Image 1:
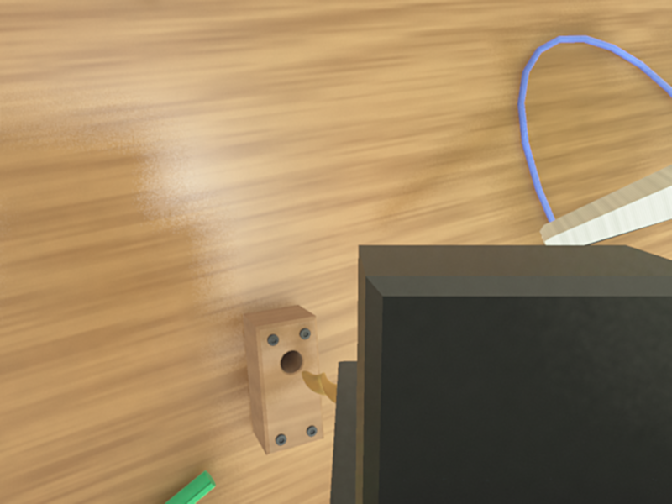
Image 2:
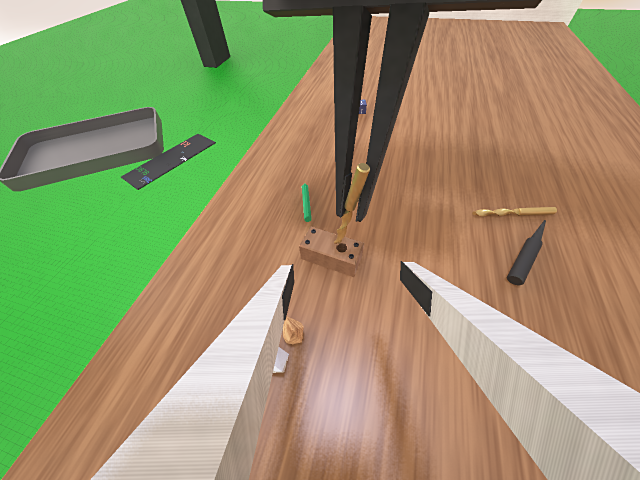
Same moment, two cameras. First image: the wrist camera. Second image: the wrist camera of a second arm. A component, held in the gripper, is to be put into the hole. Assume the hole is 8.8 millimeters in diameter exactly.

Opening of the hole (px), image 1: [291, 362]
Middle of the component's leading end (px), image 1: [309, 377]
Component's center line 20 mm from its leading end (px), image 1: [332, 388]
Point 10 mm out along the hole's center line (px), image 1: [301, 371]
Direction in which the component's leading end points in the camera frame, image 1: [-0.40, 0.07, 0.91]
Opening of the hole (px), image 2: [341, 247]
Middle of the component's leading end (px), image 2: [337, 241]
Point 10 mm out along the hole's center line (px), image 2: [342, 240]
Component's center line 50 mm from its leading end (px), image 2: [352, 199]
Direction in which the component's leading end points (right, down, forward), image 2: [-0.12, 0.53, 0.84]
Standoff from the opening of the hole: 10 mm
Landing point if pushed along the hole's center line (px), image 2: [337, 249]
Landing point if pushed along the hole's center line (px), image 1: [299, 367]

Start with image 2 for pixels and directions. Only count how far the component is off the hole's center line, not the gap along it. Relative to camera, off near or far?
Near

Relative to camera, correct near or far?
Far

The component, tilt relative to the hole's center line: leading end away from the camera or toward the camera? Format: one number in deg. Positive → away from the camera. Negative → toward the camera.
4

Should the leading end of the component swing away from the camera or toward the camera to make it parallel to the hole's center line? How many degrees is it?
Toward, 4 degrees

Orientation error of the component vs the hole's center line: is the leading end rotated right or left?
Left

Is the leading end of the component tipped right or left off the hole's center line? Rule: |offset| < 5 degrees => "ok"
Left

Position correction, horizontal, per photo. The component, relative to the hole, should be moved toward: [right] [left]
Right
